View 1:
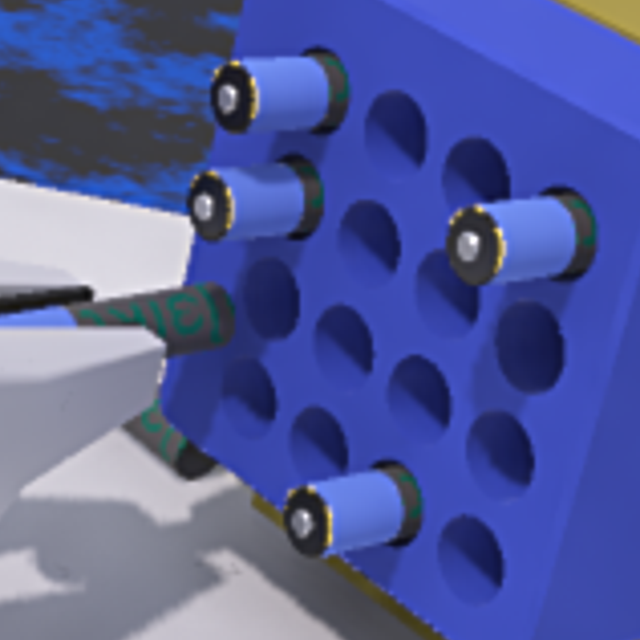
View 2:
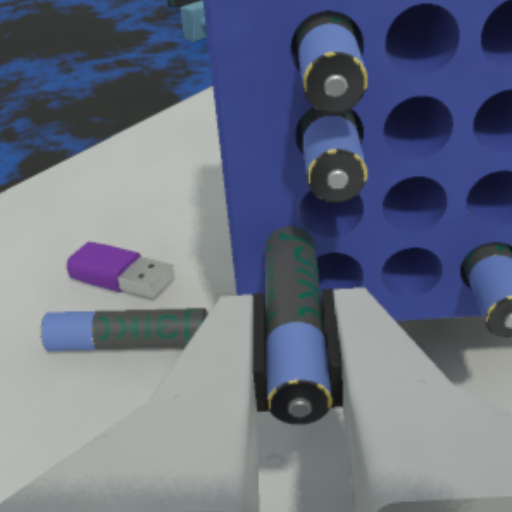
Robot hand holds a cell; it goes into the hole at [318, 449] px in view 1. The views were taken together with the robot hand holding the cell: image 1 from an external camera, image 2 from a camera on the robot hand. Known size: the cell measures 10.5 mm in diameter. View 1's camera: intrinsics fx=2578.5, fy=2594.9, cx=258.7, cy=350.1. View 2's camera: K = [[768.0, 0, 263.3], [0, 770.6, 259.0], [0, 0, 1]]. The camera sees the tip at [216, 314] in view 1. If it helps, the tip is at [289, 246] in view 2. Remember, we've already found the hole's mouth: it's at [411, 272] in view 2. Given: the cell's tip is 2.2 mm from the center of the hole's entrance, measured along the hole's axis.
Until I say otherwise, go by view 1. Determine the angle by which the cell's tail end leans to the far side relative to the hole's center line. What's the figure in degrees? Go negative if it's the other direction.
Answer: 1

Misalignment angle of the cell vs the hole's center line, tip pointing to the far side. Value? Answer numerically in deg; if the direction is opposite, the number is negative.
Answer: -1

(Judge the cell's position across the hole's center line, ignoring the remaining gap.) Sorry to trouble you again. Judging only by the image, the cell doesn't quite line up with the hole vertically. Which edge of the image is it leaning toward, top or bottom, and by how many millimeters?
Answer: Top, 22.8 mm

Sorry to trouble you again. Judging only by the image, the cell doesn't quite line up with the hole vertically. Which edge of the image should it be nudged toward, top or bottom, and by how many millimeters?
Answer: Bottom, 22.8 mm

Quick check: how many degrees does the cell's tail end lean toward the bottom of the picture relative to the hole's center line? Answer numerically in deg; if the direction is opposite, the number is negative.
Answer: 1

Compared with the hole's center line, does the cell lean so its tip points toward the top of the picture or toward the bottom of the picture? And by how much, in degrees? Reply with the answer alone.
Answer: up, 1°

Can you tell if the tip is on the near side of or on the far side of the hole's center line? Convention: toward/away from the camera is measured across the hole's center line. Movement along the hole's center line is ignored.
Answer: far side

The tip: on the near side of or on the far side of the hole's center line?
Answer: far side
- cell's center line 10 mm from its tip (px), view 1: [165, 323]
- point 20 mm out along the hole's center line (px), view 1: [217, 469]
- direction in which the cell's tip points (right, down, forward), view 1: [0.76, -0.15, 0.63]
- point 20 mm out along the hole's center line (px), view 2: [428, 332]
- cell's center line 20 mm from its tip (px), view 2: [293, 308]
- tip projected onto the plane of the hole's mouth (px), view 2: [289, 240]
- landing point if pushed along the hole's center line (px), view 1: [226, 313]

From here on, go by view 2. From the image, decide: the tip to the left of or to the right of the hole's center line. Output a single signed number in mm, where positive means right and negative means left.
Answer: -24.3
